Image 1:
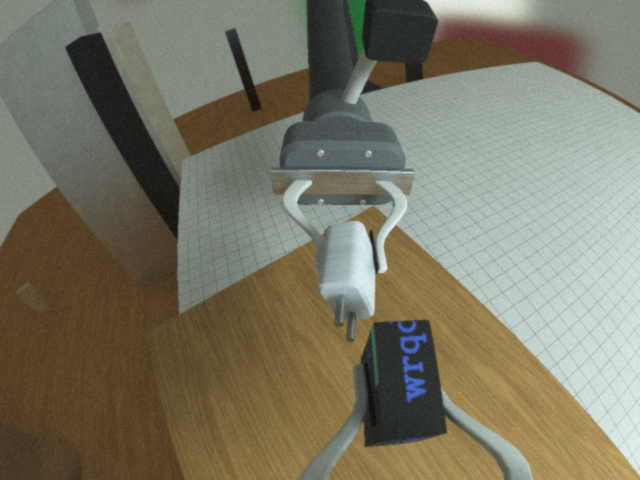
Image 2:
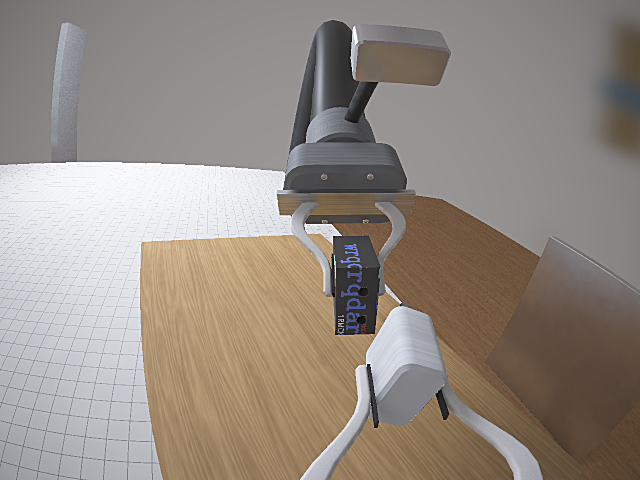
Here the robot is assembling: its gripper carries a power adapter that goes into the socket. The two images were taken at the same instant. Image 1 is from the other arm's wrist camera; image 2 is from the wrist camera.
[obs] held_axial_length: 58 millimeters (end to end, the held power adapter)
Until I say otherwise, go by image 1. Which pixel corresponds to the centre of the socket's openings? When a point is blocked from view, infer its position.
[383, 342]
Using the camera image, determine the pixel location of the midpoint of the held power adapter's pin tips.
[344, 333]
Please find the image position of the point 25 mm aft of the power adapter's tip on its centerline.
[348, 289]
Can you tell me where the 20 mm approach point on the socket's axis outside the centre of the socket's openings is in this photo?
[379, 305]
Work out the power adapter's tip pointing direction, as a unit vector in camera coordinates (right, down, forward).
[-0.12, 0.76, -0.64]
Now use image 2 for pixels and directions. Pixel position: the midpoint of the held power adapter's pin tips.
[395, 318]
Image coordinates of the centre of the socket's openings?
[362, 306]
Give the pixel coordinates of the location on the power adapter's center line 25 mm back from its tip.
[399, 348]
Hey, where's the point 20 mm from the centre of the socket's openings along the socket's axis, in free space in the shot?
[367, 329]
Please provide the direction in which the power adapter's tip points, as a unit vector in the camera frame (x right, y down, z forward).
[0.13, -0.36, 0.92]
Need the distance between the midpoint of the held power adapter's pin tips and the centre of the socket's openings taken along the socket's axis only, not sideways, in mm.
7 mm
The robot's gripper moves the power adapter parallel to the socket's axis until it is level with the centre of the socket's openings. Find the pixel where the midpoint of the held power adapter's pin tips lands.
[393, 311]
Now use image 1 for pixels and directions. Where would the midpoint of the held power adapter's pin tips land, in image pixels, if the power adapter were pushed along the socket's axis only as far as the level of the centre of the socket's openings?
[345, 346]
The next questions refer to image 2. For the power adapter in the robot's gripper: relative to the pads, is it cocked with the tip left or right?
right
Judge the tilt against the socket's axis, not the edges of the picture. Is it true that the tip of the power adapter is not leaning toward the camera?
Yes
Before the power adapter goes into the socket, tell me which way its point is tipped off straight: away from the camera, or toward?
Away
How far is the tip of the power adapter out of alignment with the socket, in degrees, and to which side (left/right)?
6 degrees, right
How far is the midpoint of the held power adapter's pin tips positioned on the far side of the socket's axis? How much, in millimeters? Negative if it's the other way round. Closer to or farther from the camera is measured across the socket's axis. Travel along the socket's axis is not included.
9
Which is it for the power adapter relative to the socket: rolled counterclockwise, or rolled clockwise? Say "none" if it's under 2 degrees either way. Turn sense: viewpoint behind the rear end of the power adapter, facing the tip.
clockwise
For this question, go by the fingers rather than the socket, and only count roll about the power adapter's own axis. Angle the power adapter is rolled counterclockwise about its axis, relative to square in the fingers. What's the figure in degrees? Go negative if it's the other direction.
-21
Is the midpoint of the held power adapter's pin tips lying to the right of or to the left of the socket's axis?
right
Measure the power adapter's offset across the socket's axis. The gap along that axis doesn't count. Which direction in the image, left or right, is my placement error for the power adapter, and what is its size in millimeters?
Right, 16 mm
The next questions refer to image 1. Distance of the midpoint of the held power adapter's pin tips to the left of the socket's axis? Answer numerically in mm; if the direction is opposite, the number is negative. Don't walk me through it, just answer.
18
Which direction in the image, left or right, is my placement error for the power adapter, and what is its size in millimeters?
Left, 18 mm
